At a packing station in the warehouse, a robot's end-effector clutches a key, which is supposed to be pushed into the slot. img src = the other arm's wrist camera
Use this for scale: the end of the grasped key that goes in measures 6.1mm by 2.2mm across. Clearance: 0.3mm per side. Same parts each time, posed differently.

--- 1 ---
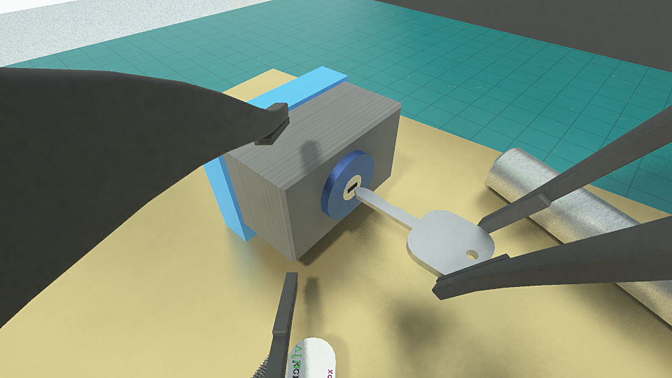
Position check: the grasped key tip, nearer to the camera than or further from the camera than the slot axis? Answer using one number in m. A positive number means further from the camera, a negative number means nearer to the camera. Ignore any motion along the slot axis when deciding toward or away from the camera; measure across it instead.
0.0000
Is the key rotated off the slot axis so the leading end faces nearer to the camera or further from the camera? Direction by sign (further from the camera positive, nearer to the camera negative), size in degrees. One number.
0
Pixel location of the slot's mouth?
x=352, y=187

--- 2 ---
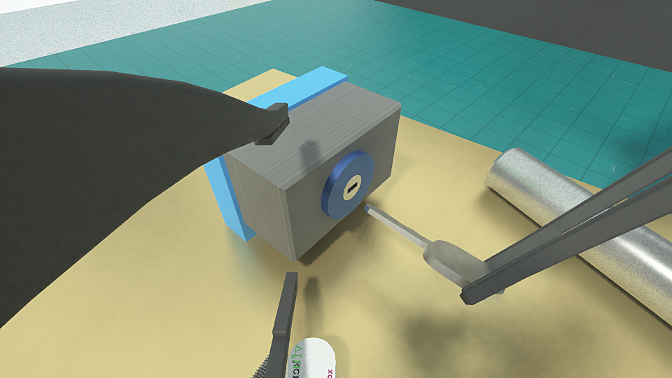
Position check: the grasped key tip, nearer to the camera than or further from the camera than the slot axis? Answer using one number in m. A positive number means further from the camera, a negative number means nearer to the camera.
-0.0001
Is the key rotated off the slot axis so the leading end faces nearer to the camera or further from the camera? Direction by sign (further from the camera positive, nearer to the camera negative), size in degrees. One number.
0
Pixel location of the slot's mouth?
x=352, y=187
